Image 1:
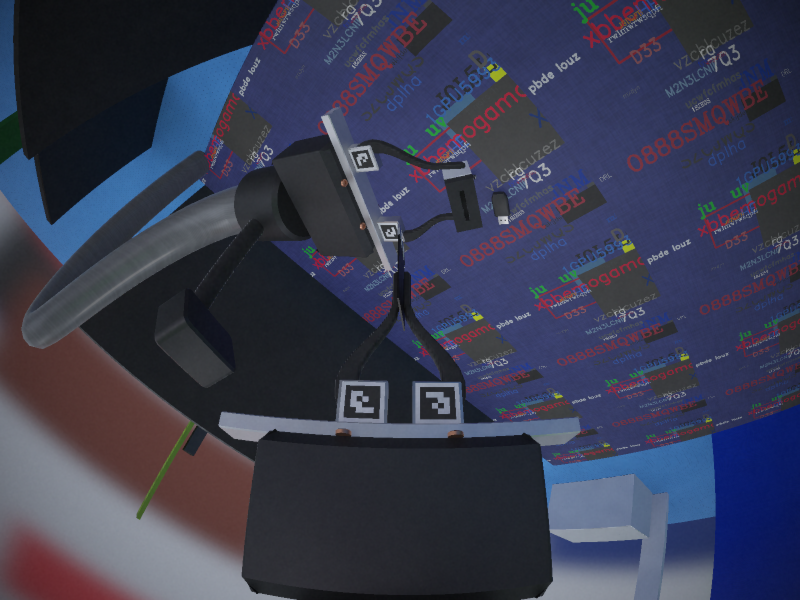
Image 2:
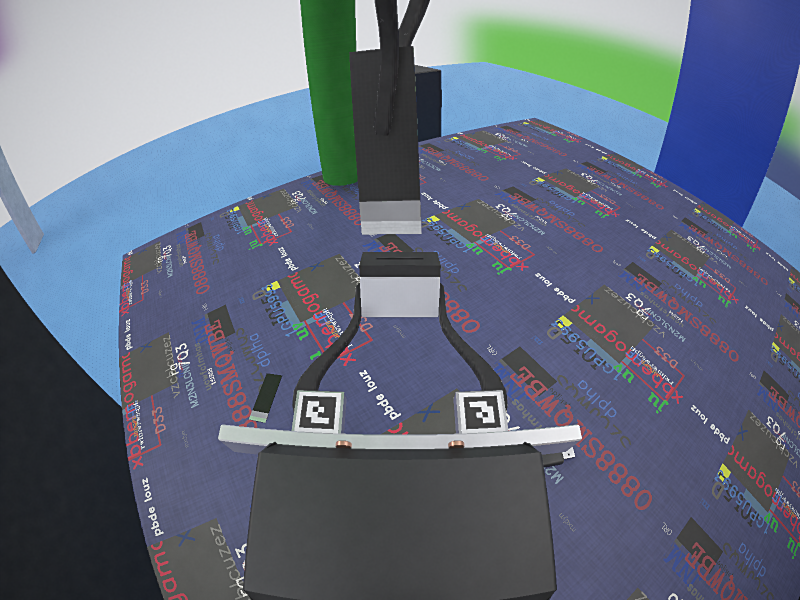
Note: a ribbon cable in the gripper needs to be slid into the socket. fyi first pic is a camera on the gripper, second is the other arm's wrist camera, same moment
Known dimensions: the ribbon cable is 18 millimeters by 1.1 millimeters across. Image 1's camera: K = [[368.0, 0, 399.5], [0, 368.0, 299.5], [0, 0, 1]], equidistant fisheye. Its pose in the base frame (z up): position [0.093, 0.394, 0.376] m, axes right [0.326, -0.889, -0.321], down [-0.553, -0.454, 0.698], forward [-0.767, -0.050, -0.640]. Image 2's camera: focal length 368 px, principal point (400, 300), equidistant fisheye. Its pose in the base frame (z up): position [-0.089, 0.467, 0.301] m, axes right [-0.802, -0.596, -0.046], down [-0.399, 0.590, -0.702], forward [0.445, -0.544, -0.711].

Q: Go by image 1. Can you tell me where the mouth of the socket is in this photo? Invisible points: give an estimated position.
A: (464, 206)
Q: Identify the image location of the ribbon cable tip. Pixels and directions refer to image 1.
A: (401, 238)
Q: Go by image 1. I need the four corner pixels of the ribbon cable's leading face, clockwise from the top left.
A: (397, 223), (400, 223), (404, 253), (402, 253)
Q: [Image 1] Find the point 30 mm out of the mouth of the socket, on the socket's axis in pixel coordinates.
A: (472, 238)
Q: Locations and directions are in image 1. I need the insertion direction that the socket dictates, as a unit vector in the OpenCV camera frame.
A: [0.01, -0.70, 0.71]
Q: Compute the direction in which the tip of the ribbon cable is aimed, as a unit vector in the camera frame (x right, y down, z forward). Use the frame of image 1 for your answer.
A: [0.00, -0.67, 0.75]
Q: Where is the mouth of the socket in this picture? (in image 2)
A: (400, 258)
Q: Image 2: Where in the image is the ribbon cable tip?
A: (391, 233)
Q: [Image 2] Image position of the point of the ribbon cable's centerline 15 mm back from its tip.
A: (388, 184)
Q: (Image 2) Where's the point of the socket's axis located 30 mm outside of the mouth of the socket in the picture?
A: (400, 185)
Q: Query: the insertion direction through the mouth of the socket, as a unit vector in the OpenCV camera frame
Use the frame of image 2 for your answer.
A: [0.00, 0.89, 0.46]
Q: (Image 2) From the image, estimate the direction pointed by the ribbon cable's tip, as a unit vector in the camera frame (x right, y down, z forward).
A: [0.05, 0.90, 0.44]
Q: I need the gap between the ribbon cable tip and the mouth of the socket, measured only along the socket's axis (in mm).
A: 21
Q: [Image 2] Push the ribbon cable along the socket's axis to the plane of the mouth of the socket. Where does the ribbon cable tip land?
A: (392, 296)
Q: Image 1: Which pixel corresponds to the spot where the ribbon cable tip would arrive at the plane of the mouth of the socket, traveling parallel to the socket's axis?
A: (401, 216)
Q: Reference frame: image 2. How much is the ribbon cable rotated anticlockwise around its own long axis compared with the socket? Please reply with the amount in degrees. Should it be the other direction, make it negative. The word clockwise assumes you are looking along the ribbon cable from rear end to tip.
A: -8
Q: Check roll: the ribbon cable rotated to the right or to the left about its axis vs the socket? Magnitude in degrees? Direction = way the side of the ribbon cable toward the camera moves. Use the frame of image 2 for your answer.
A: 8° left
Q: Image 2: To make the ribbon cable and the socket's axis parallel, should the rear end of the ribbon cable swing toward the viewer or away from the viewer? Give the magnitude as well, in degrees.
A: 1° toward
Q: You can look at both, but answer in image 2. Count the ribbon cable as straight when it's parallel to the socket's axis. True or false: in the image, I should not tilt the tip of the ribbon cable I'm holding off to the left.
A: False
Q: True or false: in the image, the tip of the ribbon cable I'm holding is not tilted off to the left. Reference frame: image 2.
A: True
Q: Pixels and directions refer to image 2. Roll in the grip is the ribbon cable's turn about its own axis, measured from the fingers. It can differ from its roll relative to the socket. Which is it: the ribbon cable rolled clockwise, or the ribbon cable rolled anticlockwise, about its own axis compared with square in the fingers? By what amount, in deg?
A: 8° anticlockwise
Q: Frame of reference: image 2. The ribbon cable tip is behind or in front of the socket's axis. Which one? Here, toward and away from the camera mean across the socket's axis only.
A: in front
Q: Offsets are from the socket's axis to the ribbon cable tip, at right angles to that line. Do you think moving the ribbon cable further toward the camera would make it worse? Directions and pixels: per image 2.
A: Yes
